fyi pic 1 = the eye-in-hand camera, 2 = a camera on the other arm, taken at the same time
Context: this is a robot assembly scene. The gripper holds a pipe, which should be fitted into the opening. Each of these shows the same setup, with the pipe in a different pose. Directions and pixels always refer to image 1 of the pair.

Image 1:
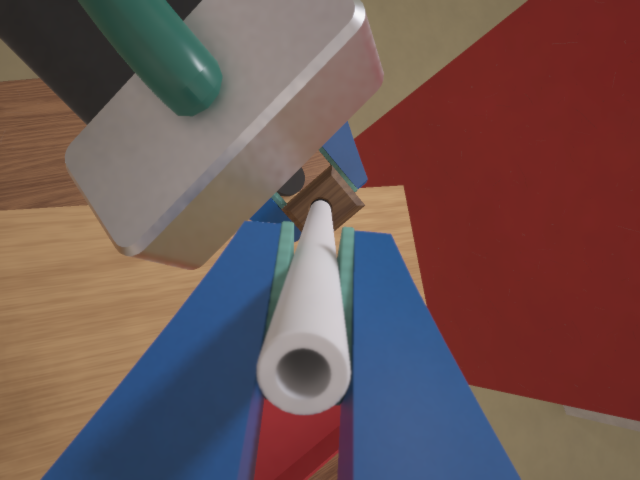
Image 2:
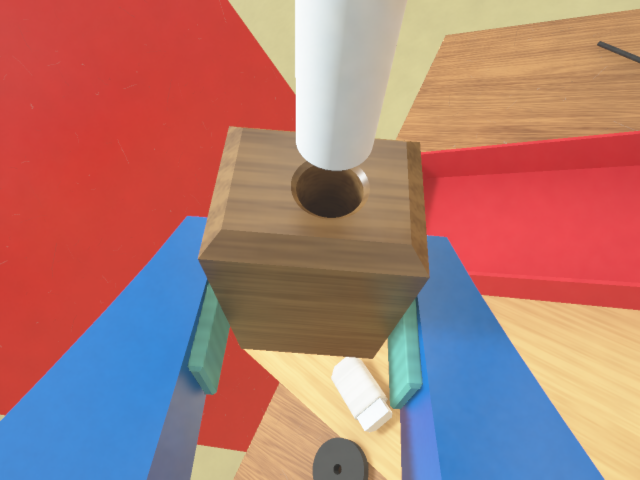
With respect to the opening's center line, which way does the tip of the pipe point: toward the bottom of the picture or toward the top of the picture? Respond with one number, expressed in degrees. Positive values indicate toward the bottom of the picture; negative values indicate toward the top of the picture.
0.0
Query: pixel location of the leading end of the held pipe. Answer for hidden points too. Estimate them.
(320, 211)
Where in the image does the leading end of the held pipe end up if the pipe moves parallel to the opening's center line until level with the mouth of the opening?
(320, 208)

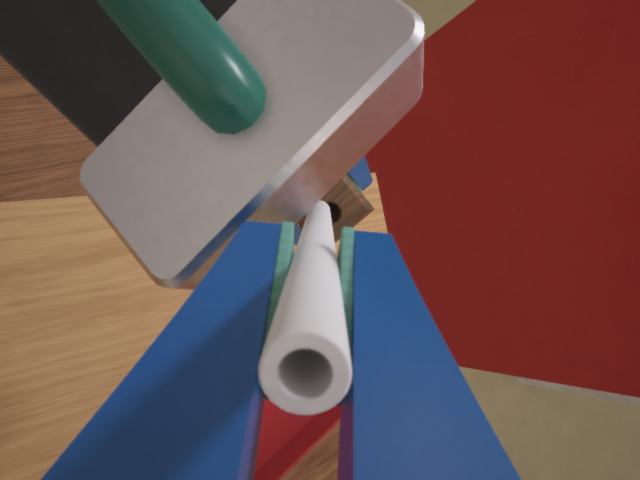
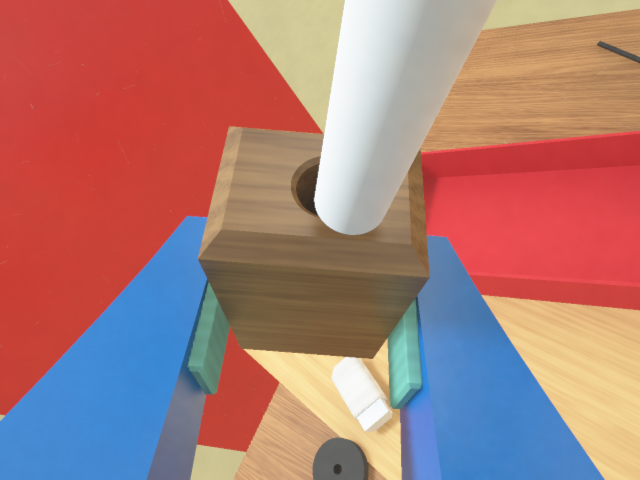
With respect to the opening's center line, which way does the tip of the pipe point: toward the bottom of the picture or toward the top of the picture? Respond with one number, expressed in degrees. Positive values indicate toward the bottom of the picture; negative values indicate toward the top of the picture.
2.6
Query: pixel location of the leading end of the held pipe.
(319, 211)
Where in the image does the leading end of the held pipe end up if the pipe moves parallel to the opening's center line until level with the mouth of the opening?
(318, 209)

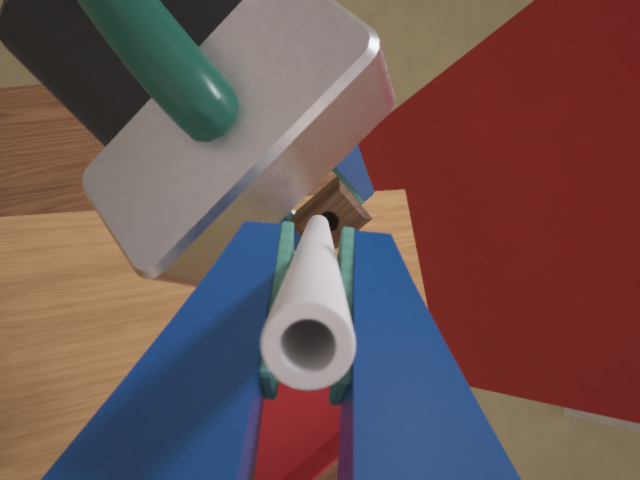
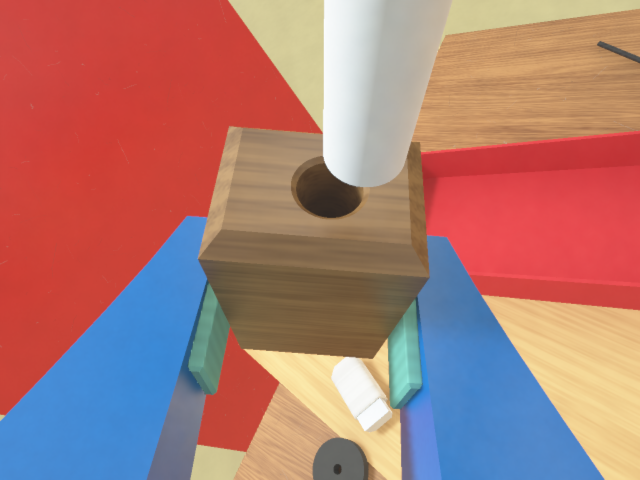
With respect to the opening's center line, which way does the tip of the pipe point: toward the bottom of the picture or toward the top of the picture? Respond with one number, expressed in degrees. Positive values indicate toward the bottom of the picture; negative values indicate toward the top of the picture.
3.8
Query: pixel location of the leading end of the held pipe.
(318, 225)
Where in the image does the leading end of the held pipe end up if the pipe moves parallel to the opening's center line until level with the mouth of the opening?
(318, 221)

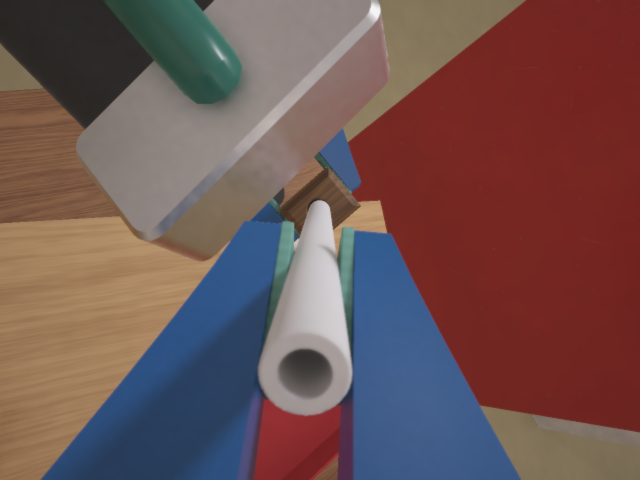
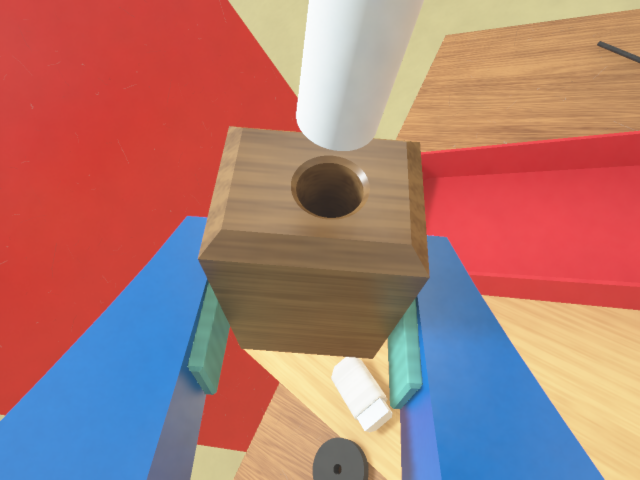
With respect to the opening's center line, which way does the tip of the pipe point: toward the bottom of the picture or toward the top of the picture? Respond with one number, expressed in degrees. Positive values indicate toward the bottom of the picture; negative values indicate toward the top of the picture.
-3.0
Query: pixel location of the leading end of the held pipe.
(319, 211)
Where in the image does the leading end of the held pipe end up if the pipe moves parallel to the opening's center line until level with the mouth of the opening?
(317, 209)

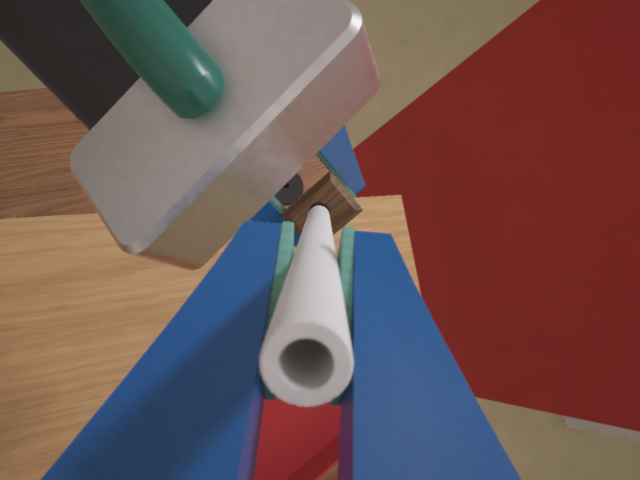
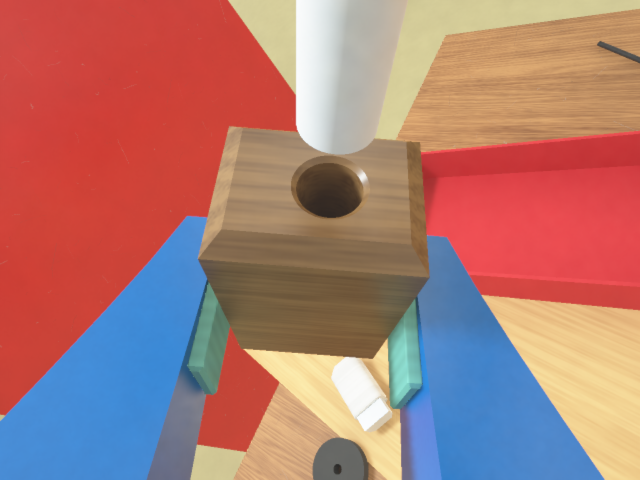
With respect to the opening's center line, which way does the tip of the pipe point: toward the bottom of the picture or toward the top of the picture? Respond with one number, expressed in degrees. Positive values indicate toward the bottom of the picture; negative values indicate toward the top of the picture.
-0.2
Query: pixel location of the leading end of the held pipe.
(318, 216)
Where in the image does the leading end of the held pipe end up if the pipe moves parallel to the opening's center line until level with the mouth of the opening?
(319, 213)

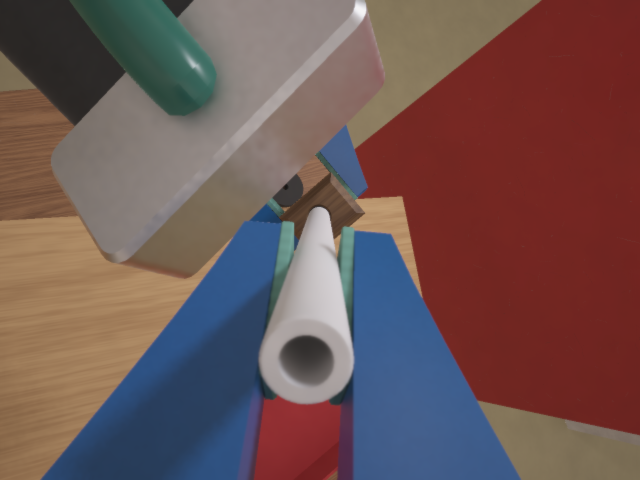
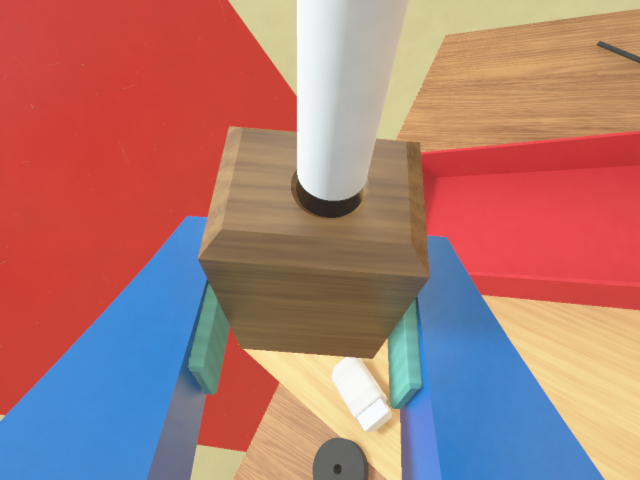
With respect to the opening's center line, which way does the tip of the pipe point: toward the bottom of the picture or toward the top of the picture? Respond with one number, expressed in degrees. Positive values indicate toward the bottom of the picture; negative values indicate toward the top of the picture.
0.0
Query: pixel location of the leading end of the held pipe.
(318, 217)
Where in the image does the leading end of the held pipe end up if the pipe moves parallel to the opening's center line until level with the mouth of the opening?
(318, 216)
